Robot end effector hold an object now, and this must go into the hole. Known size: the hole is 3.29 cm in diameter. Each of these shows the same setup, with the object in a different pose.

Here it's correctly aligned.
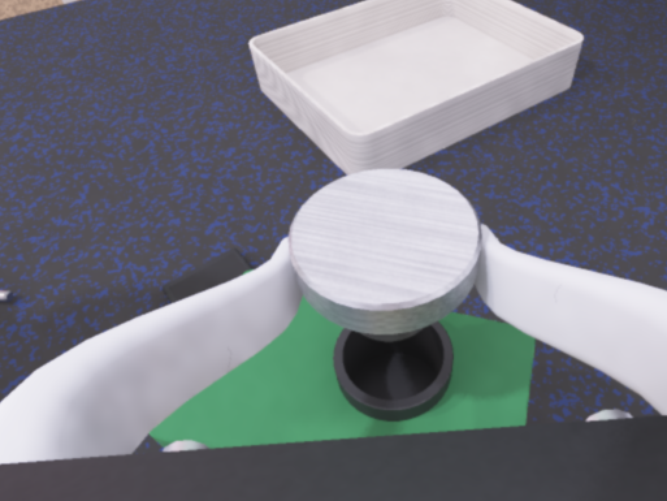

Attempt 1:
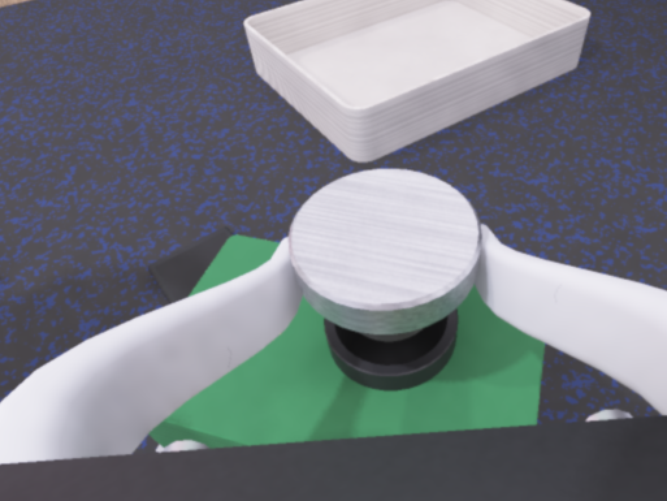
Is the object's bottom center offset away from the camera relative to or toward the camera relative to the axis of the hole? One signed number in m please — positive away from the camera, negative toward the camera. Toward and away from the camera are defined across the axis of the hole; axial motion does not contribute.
-0.0003
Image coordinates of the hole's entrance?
(390, 315)

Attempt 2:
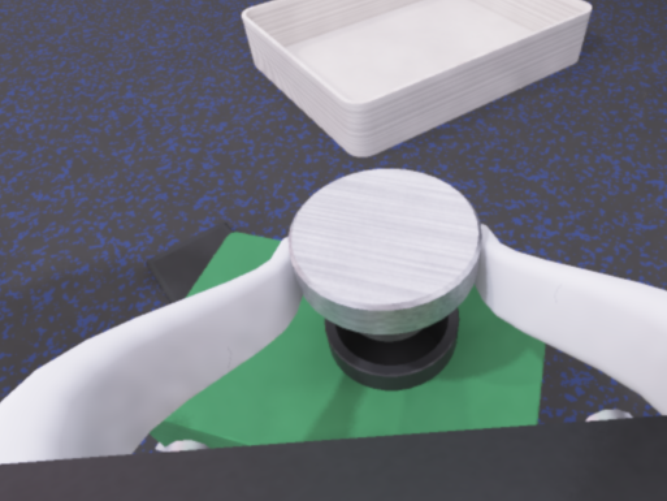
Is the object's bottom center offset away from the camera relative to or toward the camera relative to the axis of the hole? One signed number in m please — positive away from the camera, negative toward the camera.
0.0000
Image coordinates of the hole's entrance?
(391, 314)

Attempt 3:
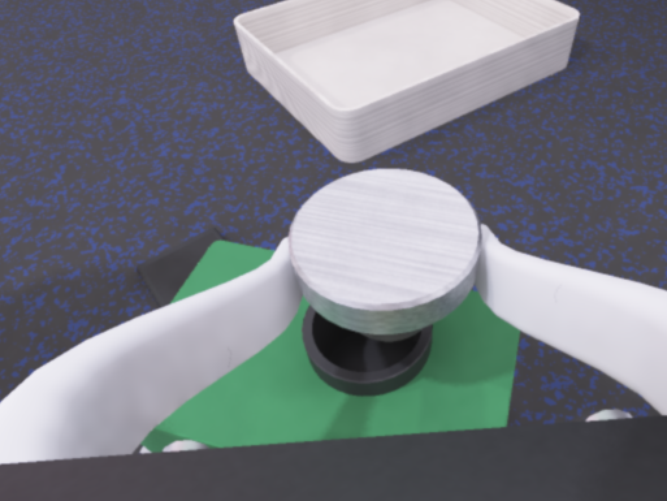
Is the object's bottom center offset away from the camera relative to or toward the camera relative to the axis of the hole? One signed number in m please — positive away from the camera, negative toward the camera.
-0.0014
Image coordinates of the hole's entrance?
(367, 322)

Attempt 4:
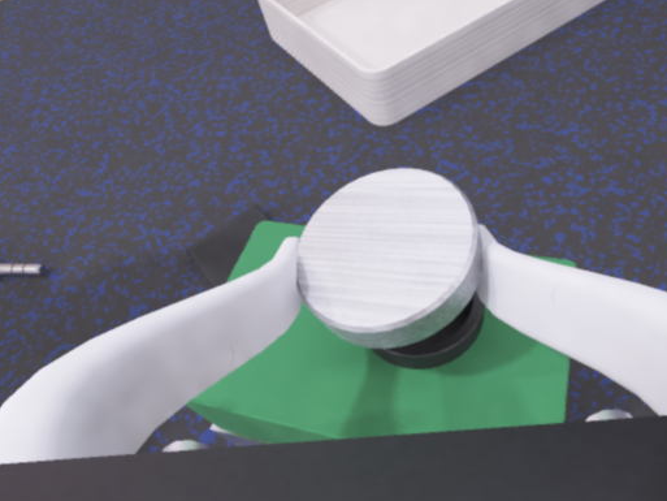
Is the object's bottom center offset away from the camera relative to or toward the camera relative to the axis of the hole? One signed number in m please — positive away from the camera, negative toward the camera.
-0.0038
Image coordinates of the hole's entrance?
(417, 295)

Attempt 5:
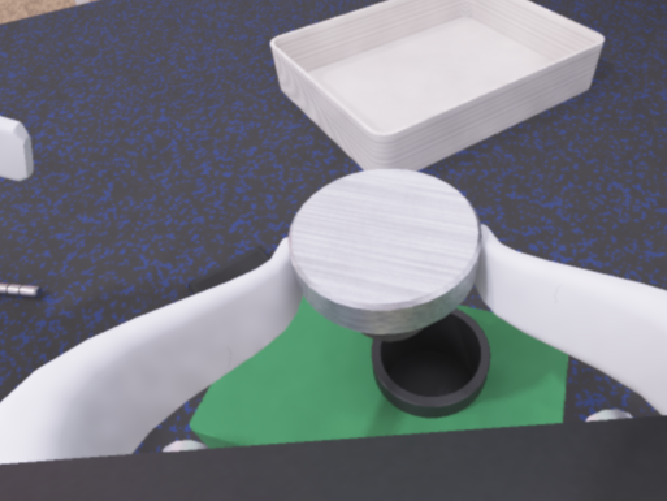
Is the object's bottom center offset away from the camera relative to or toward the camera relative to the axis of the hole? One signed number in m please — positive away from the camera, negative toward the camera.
-0.0016
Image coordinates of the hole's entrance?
(430, 350)

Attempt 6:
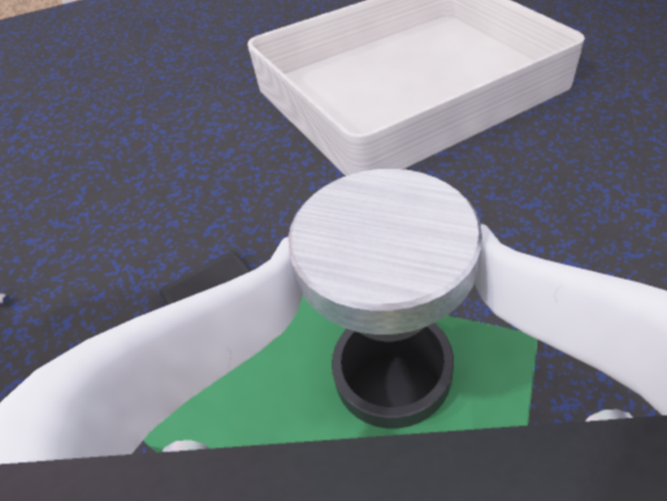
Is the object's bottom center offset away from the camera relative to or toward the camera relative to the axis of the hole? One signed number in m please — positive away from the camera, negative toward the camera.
0.0027
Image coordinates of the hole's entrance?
(392, 358)

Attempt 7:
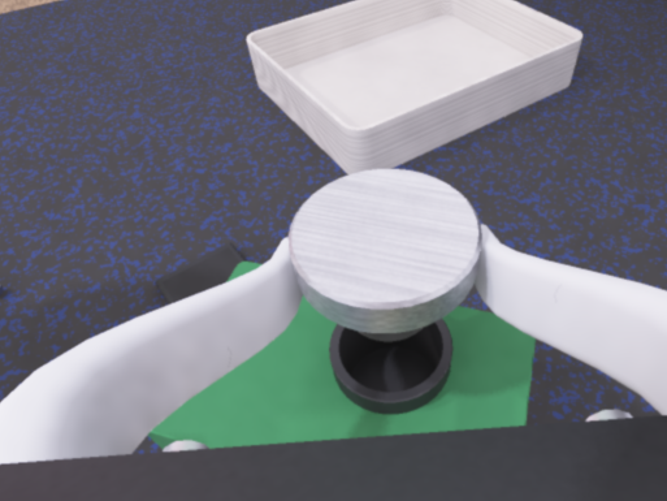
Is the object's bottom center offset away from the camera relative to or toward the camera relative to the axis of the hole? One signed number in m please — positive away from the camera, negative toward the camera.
-0.0003
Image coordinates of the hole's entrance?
(390, 344)
